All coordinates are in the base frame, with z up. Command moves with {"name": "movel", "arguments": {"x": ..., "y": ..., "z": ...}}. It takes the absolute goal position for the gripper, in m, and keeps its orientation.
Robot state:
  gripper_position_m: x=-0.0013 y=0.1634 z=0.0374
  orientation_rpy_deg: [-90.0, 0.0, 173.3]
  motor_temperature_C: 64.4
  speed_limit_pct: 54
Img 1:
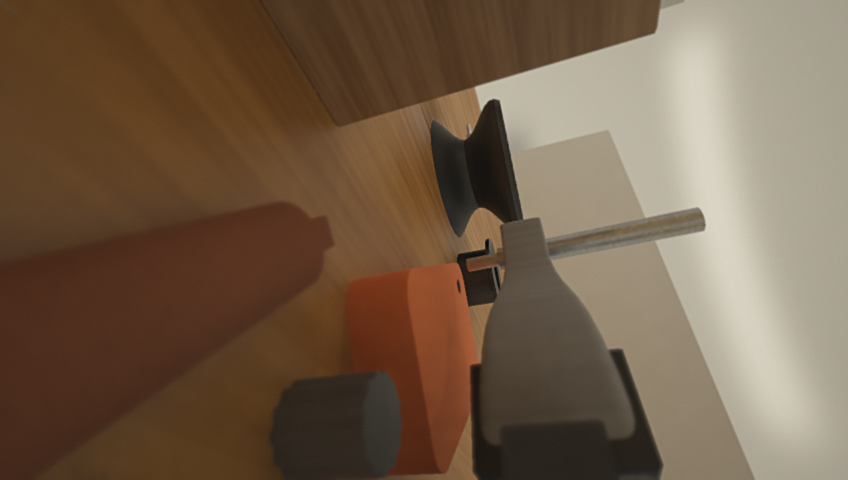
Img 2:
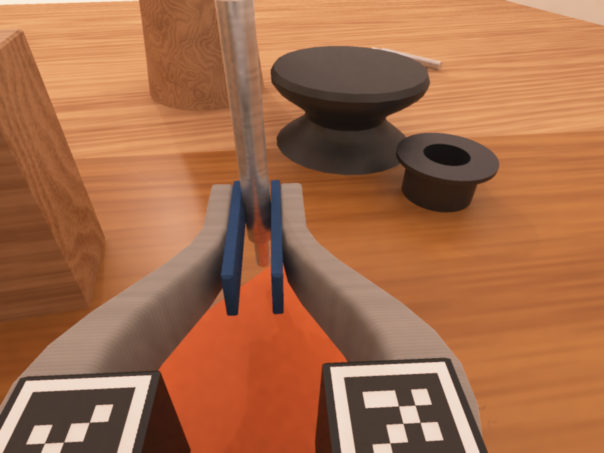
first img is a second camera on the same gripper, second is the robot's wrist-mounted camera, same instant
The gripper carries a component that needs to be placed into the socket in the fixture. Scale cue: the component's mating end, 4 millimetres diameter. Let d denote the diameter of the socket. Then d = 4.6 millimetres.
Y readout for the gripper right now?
0.1634 m
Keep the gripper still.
{"name": "movel", "arguments": {"x": -0.0013, "y": 0.1634, "z": 0.0374}}
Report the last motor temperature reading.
64.4 C
